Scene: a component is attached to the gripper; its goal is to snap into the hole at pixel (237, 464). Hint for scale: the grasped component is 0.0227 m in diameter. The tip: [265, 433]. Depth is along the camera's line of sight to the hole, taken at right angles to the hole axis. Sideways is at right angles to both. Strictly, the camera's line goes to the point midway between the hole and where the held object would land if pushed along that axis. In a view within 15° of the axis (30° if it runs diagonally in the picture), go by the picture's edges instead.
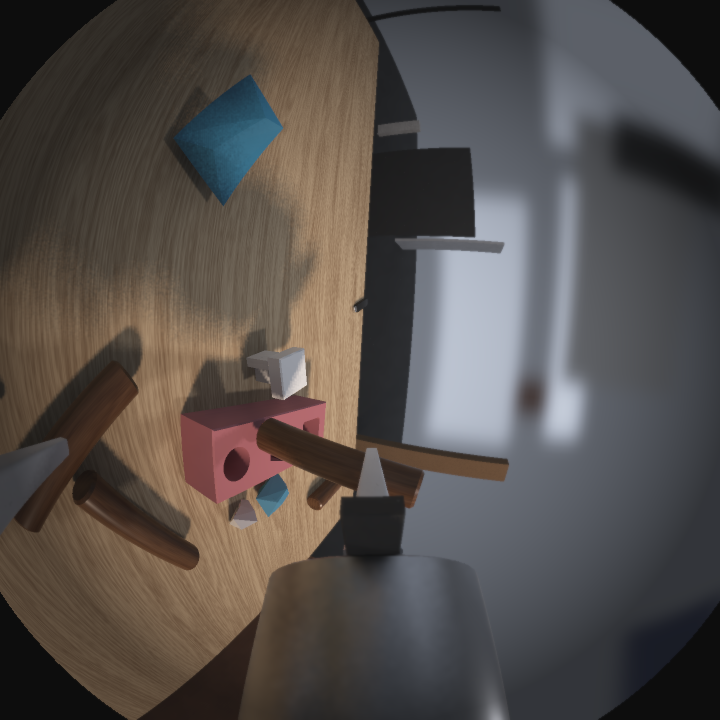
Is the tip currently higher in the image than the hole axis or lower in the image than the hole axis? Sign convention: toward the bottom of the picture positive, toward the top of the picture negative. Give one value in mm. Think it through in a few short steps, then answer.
Tip at [265, 433], hole at [237, 464]
Gap along the axis ≈ 9.7 mm
Pushed straight in, it lands at [255, 429]
Its miss has a component of 39.2 px toward the top of the picture
Scale that way ≈ 1.48 px/mm
Offset = 39.2 / 1.48 = 26.5 mm
=> -26.5
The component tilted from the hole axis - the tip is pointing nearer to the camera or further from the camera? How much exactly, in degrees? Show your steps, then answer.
If it were straight, the component would be seen about 52° from end-on
It's seen about 57° from end-on
Its back end leans 57 - 52 = 5° further from the camera, so its tip points nearer to the camera
=> 5 degrees nearer
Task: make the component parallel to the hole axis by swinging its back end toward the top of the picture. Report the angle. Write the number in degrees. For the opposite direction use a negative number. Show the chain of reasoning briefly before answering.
Tip at [265, 433]
50 mm back along its center line: [333, 461]
If it were straight, that would be at [333, 454]
The difference has a component of 6.5 px toward the bottom of the picture
At about 1.71 px/mm, that's 6.5 / 1.71 = 3.8 mm
Its back end leans asin(3.8 / 50) = 4° that way, so its tip points toward the top of the picture
=> 4
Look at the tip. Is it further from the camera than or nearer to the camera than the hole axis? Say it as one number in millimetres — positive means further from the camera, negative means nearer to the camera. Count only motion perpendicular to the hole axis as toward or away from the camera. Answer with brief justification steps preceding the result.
Tip at [265, 433], hole at [237, 464]
Gap along the axis ≈ 9.7 mm
Pushed straight in, it lands at [255, 429]
Its miss has a component of 4.7 px further from the camera
Scale that way ≈ 0.99 px/mm
Offset = 4.7 / 0.99 = 4.7 mm
=> 4.7
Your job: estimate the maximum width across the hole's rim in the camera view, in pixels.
36
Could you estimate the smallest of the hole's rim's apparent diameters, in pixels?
25
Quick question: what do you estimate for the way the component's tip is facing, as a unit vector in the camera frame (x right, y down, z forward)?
[-0.92, -0.21, 0.32]
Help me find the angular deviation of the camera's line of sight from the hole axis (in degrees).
49
